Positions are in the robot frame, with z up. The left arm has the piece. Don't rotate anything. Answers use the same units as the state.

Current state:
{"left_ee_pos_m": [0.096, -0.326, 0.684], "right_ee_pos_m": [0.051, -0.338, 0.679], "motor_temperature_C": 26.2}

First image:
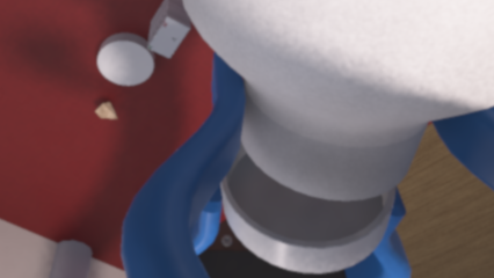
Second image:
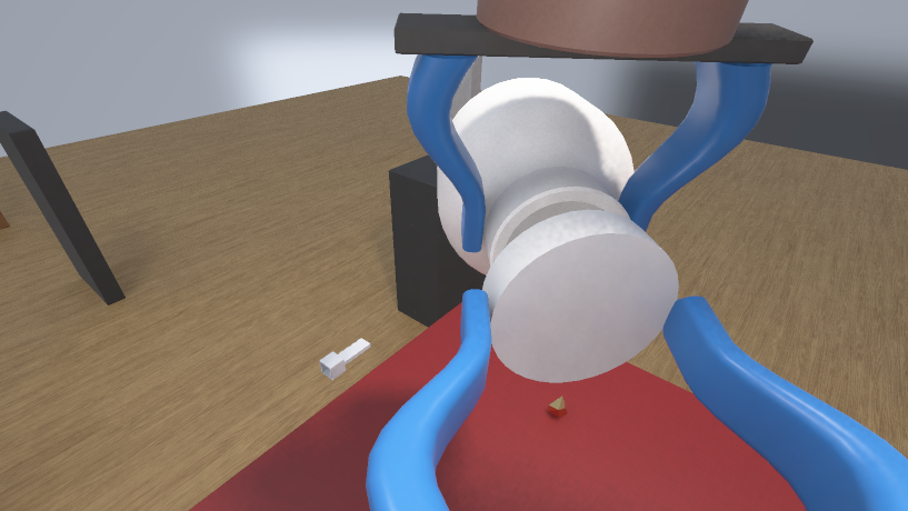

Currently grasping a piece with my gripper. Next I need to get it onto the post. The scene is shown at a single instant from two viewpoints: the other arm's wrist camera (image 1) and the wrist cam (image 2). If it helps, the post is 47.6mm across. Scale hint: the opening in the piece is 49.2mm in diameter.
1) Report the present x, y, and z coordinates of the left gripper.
[0.096, -0.326, 0.684]
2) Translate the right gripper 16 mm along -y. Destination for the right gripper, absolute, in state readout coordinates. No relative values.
[0.051, -0.354, 0.679]
